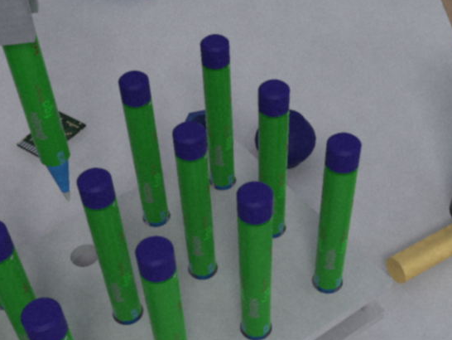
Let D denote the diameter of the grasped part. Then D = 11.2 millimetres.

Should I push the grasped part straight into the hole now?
Yes. It's lined up and straight, so guide it straight in.
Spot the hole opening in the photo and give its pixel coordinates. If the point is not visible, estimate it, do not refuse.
(84, 255)
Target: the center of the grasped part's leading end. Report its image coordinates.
(68, 200)
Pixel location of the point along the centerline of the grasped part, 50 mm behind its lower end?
(36, 97)
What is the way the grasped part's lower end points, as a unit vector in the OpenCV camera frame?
[0.05, 0.65, 0.76]
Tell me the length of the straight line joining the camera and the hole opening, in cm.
29.9 cm
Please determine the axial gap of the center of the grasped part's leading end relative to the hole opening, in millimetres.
34.0 mm
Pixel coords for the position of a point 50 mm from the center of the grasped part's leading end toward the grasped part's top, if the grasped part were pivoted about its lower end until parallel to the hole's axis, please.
(36, 96)
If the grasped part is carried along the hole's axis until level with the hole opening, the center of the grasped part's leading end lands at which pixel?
(85, 255)
